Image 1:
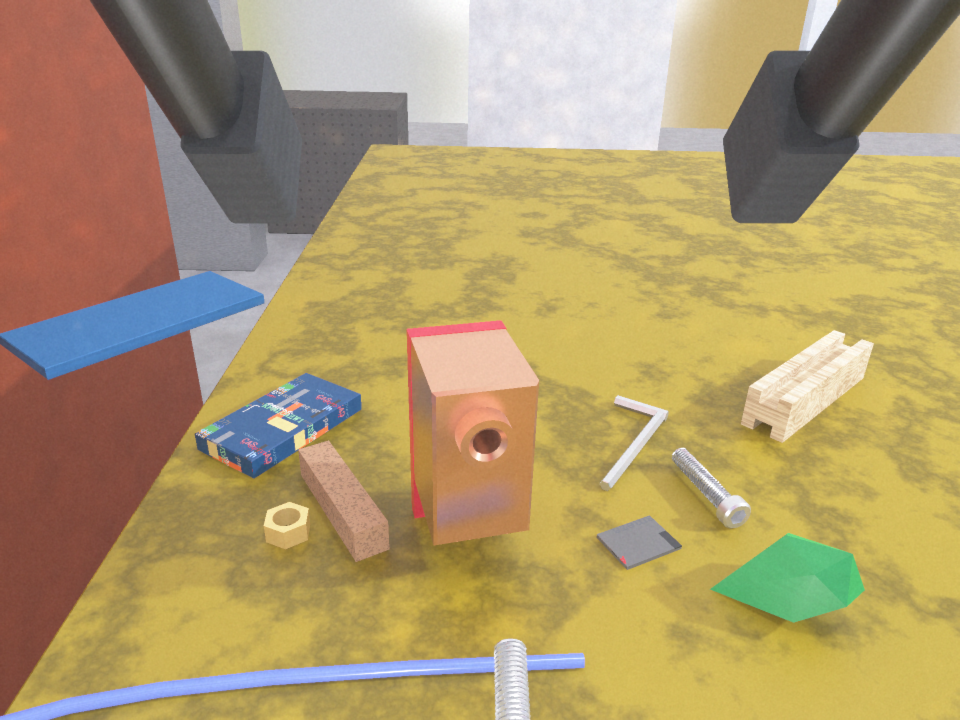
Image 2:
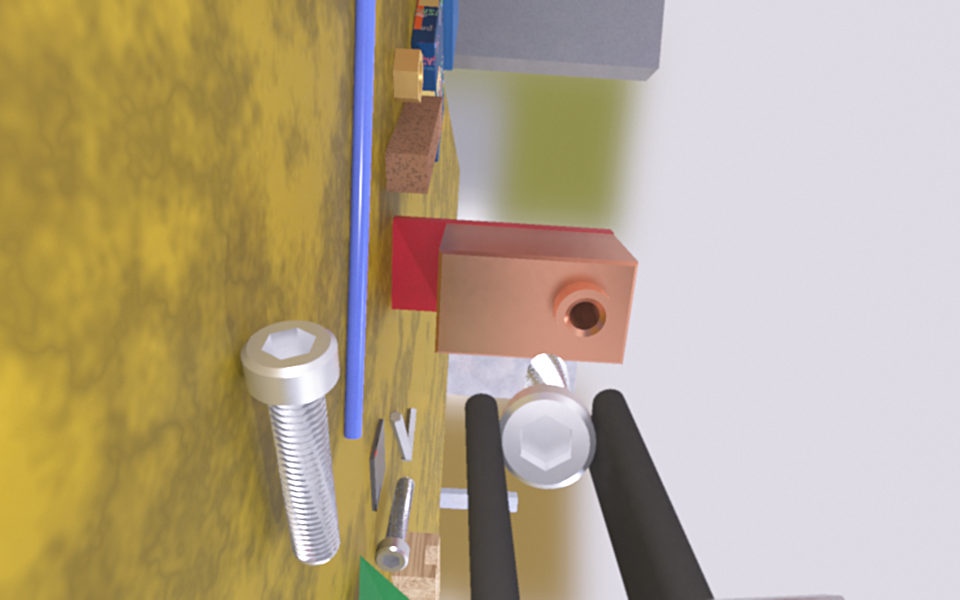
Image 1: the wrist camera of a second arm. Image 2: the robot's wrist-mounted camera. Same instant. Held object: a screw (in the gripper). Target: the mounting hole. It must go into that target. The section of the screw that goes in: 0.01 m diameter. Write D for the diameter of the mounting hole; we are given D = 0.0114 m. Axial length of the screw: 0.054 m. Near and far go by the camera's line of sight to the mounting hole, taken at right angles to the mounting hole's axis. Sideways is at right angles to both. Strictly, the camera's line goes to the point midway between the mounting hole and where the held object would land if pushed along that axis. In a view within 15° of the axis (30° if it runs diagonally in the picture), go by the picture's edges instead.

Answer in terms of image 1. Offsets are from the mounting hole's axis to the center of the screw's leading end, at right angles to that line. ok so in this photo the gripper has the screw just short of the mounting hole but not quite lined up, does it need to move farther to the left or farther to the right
farther to the right

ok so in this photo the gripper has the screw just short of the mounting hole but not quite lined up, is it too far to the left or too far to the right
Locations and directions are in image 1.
too far to the left

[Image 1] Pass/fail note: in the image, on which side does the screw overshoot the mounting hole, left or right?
Left

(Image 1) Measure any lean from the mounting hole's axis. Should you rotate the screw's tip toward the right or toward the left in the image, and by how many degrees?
Toward the left, 16°

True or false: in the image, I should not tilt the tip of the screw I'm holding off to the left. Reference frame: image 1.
False

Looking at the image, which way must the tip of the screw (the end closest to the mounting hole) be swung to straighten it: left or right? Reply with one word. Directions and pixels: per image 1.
left

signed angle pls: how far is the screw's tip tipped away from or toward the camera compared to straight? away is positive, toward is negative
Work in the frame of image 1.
-2°

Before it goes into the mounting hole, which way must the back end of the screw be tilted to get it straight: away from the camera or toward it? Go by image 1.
The back end must be tilted 2° toward the camera.

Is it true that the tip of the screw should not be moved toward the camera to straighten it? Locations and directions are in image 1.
Yes

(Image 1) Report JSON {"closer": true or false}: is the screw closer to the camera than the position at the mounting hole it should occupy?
{"closer": false}

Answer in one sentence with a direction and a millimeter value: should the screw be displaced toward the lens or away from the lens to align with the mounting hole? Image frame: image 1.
It should be displaced 17.6 mm toward the lens.
